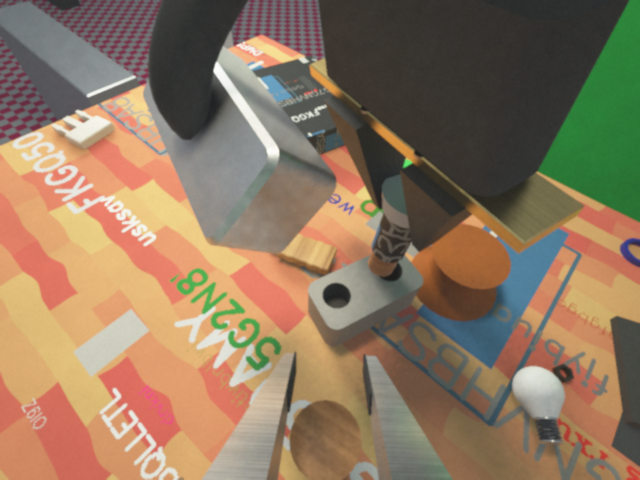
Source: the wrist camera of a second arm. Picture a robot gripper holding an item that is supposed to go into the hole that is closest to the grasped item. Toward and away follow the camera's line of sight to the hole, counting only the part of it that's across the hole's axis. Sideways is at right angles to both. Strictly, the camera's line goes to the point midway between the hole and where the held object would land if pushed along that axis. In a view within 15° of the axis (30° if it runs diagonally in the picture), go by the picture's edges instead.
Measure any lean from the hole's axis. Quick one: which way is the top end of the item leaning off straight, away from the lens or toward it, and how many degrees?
Away from the lens, 5°

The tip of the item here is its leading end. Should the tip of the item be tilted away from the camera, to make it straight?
Yes

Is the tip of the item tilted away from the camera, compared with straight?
No

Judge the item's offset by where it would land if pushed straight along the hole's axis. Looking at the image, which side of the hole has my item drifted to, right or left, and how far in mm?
Left, 6.0 mm

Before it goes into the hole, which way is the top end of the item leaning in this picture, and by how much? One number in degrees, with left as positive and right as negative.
-3°

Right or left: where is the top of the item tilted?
right

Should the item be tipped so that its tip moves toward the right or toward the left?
Its tip should move toward the right.
